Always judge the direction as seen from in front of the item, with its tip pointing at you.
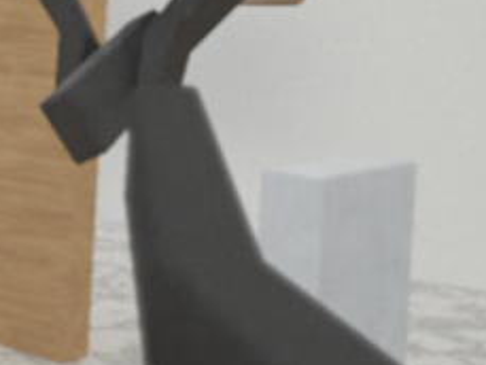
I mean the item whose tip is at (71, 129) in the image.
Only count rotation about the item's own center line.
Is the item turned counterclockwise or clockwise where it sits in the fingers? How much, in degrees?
Counterclockwise, 26°
